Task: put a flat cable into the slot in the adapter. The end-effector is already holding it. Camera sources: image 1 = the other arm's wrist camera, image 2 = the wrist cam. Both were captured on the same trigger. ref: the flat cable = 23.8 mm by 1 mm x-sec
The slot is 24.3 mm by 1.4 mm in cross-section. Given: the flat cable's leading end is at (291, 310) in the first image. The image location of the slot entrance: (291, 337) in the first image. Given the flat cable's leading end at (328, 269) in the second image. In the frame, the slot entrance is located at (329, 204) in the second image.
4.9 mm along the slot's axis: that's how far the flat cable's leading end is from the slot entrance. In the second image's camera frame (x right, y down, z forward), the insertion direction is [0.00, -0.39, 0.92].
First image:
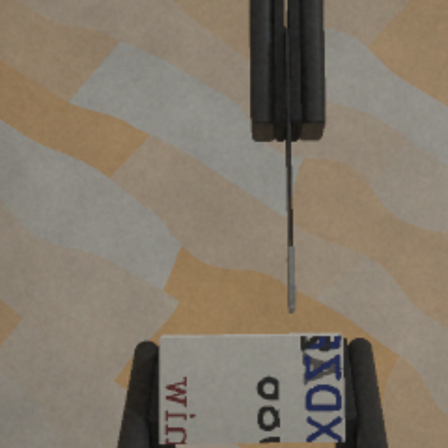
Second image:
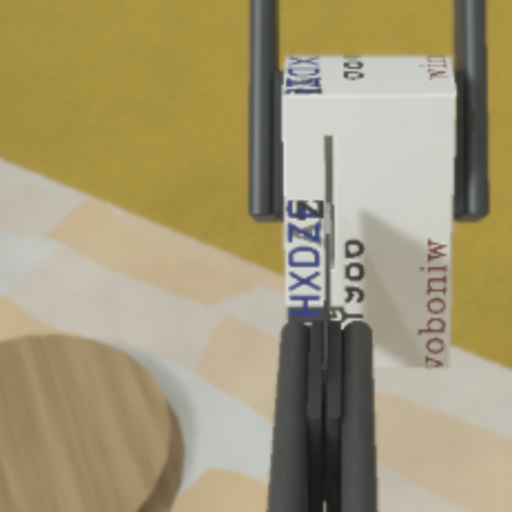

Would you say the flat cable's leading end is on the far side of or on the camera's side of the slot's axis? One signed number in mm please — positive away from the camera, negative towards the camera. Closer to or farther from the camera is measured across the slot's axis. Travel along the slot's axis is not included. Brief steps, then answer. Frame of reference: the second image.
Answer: The second image: tip at (328, 269), slot at (329, 204)
The first image: tip at (291, 310), slot at (291, 337)
Let g be the gap along the axis, d the offset away from the second image's camera, and s the offset to the right in the second image
s ≈ -0.1 mm
In the second image it looks 10.5 mm out along the axis: 0.46 g + 0.89 d = 10.5
In the first image it looks 4.6 mm out along the axis: 1.0 g - 0.03 d = 4.6
Solving: g = 4.9 mm, d = 9.3 mm
Final answer: 9.3
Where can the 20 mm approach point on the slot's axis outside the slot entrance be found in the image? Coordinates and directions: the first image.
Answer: (289, 217)
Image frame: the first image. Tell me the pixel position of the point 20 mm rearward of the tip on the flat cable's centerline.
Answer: (289, 196)
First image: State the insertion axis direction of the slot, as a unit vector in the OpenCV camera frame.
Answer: [0.01, 0.99, -0.15]
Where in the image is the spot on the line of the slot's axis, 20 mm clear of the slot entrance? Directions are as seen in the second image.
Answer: (328, 266)
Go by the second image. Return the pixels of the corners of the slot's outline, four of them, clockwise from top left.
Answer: (325, 136), (333, 136), (334, 270), (326, 270)
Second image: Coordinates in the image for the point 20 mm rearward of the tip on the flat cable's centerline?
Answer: (327, 336)
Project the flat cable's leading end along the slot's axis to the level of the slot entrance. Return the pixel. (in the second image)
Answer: (328, 254)
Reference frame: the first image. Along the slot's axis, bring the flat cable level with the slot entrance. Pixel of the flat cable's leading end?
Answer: (292, 339)
